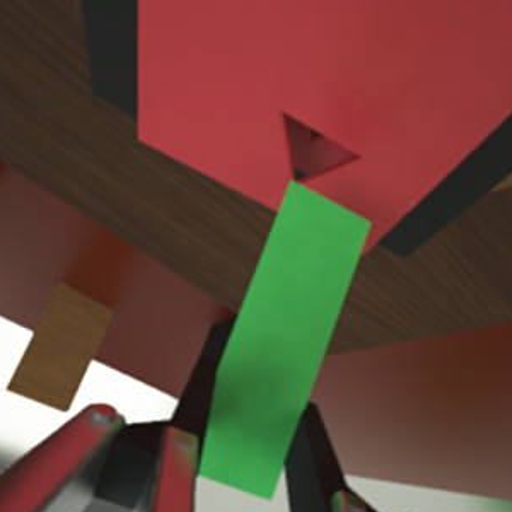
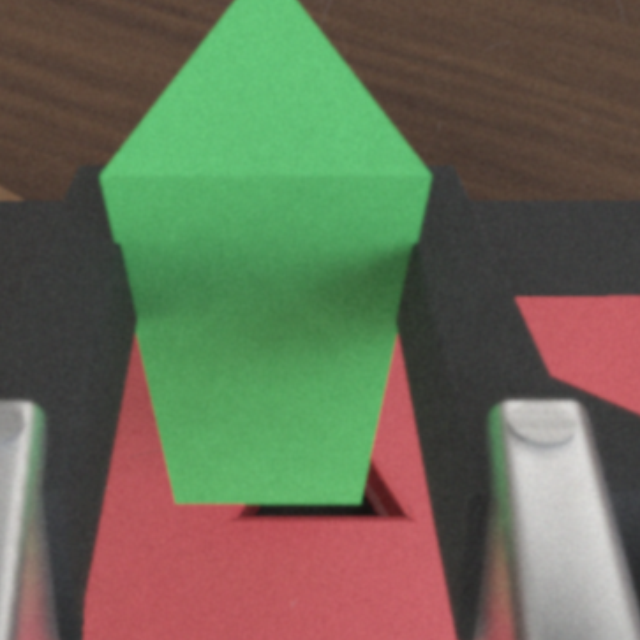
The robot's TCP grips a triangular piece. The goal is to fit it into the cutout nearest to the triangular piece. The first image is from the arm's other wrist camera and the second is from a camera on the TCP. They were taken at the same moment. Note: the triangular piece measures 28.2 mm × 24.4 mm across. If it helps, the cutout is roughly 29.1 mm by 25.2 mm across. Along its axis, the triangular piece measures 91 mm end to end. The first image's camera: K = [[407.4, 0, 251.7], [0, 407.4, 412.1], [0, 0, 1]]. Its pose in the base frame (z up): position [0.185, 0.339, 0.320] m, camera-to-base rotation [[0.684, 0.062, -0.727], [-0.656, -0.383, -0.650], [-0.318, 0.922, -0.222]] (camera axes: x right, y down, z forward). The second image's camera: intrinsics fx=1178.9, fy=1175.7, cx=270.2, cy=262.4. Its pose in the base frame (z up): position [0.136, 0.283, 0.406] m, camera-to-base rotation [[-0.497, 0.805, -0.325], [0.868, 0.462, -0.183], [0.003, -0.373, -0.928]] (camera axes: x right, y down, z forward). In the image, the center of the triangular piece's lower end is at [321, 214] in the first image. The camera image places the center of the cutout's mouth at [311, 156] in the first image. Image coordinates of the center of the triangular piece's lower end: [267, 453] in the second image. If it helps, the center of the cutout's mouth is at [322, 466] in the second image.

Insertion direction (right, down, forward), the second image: [0.00, 0.37, 0.93]
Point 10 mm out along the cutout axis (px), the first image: [302, 180]
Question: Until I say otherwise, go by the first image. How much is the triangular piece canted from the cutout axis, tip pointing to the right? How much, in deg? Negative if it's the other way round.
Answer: 1
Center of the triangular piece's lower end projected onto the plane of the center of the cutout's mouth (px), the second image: [267, 479]
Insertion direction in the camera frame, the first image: [0.32, -0.92, 0.22]
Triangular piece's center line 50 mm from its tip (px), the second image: [267, 309]
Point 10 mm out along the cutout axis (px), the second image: [324, 454]
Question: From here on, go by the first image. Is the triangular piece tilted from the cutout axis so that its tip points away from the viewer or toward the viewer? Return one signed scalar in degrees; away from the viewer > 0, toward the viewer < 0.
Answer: -7
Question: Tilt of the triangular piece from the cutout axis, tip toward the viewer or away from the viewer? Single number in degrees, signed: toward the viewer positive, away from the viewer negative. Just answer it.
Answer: 7
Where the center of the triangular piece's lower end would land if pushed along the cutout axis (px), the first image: [338, 165]
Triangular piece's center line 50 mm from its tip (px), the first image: [269, 355]
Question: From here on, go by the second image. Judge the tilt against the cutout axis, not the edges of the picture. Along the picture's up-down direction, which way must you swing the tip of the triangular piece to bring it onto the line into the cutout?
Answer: Upward
